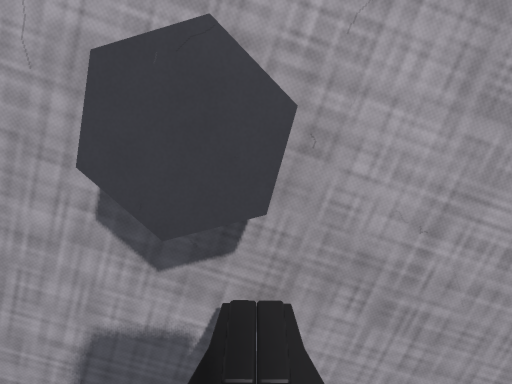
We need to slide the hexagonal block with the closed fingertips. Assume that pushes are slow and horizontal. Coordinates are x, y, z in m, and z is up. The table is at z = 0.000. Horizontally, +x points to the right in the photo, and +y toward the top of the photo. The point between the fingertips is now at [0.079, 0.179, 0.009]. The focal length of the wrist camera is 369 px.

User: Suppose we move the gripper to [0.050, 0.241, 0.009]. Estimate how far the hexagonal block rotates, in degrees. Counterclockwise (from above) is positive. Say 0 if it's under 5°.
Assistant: -31

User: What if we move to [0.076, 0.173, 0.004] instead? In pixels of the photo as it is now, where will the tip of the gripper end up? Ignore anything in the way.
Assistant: [248, 329]
